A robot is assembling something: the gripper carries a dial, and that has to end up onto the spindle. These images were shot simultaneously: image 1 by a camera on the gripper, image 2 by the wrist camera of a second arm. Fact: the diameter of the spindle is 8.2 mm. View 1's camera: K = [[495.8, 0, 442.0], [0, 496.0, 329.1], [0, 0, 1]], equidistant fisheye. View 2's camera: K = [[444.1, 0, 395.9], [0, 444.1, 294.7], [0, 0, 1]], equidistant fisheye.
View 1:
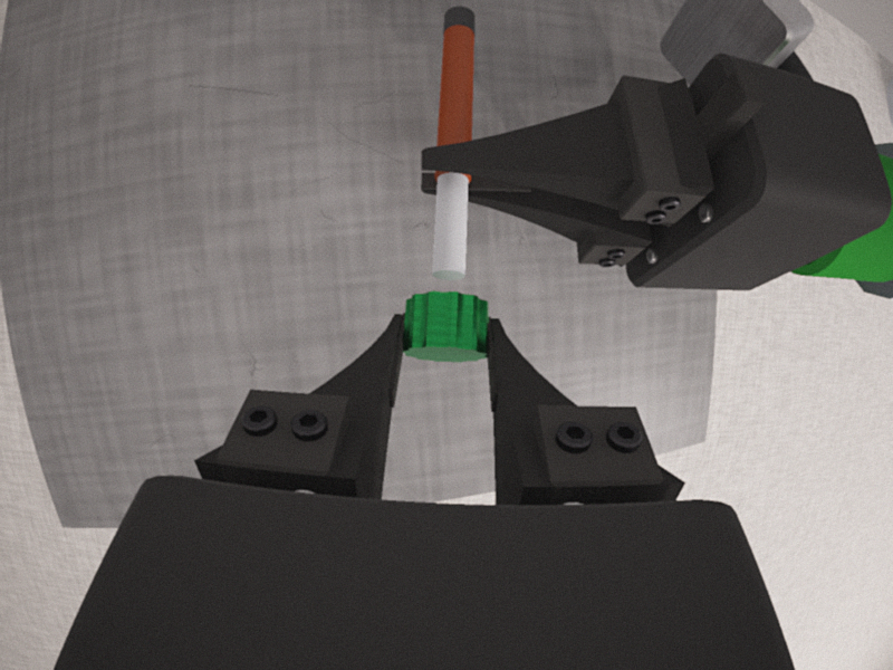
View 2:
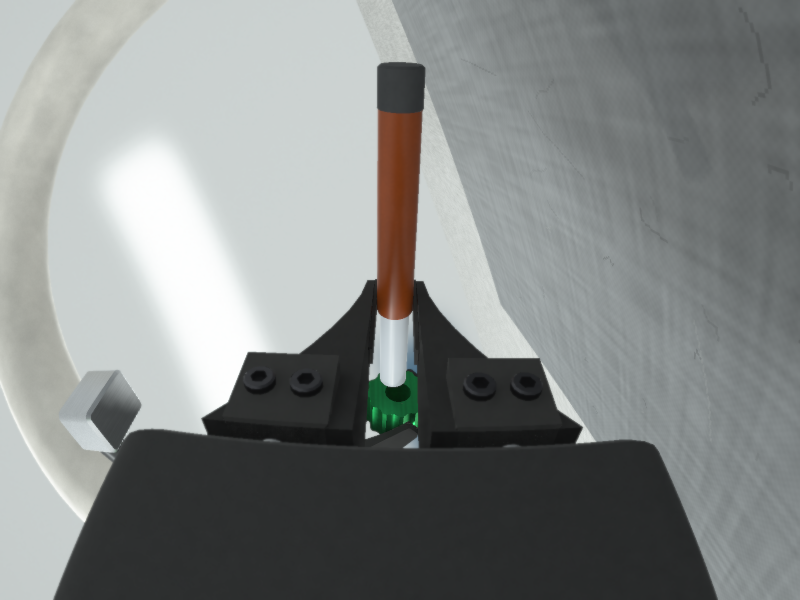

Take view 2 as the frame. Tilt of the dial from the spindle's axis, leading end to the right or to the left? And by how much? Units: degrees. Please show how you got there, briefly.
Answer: Leading end at (398, 392)
10 mm back along its center line: (396, 410)
If it were straight, that would be at (397, 411)
The difference has a component of 1.0 px to the left
At about 2.9 px/mm, that's 1.0 / 2.9 = 0.3 mm
Its rear end leans asin(0.3 / 10) = 2° that way, so its leading end points to the right
=> right, 2°

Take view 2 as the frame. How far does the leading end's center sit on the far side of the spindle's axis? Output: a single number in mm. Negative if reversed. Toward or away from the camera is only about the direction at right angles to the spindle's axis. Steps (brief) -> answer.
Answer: View 2: leading end at (398, 392), spindle at (392, 377)
View 1: leading end at (447, 303), spindle at (448, 275)
Let g be the gap along the axis, d the offset away from view 2's camera, and s the offset to the right in view 2
s ≈ 1.8 mm
In view 2 it looks 4.8 mm out along the axis: 0.69 g - 0.73 d + 0.01 s = 4.8
In view 1 it looks 7.1 mm out along the axis: 0.95 g - 0.01 d + 0.3 s = 7.1
Solving: g = 6.9 mm, d = 0.0 mm
=> 0.0

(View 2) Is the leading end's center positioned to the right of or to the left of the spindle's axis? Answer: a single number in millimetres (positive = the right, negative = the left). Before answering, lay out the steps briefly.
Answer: Leading end at (398, 392), spindle at (392, 377)
Gap along the axis ≈ 6.9 mm
Pushed straight on, it lands at (398, 377)
Its miss has a component of 5.7 px to the right
Scale that way ≈ 3.14 px/mm
Offset = 5.7 / 3.14 = 1.8 mm
=> 1.8

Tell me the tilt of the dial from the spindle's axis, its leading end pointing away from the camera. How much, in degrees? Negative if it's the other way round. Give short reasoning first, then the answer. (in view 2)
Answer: Leading end at (398, 392)
10 mm back along its center line: (396, 410)
If it were straight, that would be at (397, 411)
The difference has a component of 0.1 px further from the camera
At about 2.23 px/mm, that's 0.1 / 2.23 = 0.0 mm
Its rear end leans asin(0.0 / 10) = 0° that way
=> 0

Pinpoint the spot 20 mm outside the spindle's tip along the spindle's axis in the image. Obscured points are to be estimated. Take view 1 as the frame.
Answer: (445, 354)

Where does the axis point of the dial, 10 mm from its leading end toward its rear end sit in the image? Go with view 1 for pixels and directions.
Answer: (445, 342)

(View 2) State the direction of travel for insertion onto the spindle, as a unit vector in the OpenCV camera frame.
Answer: [0.02, -0.81, -0.59]

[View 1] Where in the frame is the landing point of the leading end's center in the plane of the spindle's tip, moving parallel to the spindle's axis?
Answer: (448, 277)
